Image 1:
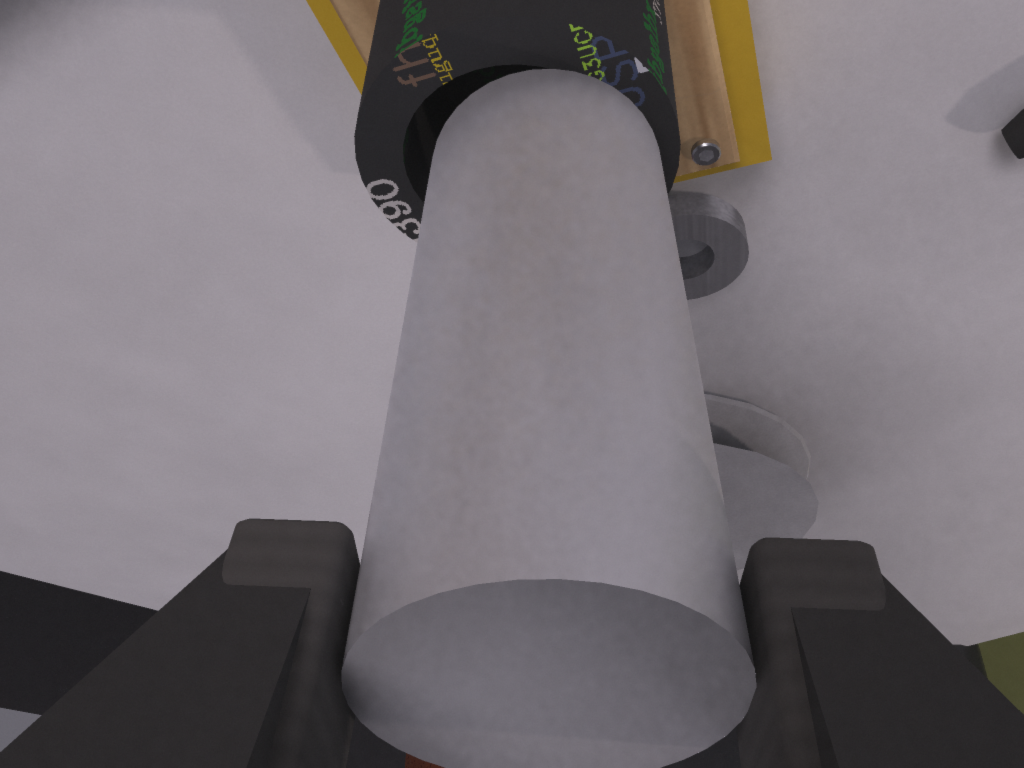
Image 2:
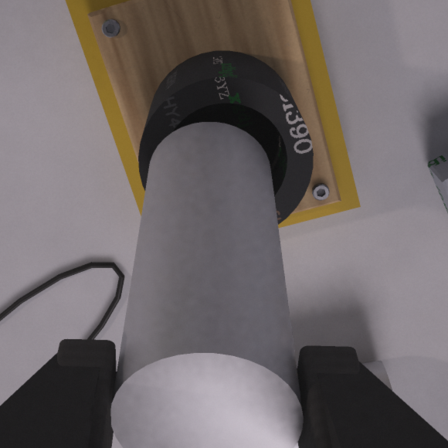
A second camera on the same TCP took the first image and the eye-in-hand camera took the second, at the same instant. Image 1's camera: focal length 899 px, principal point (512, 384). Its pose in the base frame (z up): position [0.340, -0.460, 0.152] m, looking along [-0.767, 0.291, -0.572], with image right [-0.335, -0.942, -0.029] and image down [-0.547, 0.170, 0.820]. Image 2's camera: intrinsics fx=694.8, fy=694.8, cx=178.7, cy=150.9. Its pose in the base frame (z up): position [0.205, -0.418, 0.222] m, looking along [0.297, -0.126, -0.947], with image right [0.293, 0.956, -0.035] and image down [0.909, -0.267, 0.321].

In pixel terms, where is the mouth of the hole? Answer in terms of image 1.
(516, 162)
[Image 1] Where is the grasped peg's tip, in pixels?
(545, 179)
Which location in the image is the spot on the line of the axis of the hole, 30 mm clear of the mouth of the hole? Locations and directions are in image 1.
(510, 337)
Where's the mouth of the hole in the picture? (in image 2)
(225, 162)
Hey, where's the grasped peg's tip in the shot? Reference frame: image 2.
(209, 175)
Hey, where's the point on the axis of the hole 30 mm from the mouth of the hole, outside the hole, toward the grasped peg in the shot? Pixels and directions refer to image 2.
(229, 210)
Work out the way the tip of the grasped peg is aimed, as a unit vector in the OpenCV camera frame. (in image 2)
[0.05, -0.50, 0.86]
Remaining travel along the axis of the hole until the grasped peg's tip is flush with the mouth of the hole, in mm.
5 mm
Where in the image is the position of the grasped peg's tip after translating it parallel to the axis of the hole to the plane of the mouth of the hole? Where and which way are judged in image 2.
(209, 168)
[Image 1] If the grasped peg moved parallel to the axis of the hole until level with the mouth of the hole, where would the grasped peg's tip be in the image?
(546, 152)
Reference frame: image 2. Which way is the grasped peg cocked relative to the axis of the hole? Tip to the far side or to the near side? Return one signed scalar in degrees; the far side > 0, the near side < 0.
-11
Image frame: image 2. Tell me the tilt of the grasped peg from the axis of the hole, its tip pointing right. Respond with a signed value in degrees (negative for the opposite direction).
1
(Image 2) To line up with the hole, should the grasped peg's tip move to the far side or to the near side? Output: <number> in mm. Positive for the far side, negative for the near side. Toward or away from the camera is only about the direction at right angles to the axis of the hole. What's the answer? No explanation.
-1
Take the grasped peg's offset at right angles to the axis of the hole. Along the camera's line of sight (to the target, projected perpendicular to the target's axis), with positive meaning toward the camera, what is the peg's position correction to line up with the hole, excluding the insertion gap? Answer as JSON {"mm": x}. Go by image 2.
{"mm": 1}
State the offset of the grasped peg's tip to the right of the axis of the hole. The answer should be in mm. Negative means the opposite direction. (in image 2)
-4
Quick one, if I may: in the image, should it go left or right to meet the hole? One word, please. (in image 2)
right
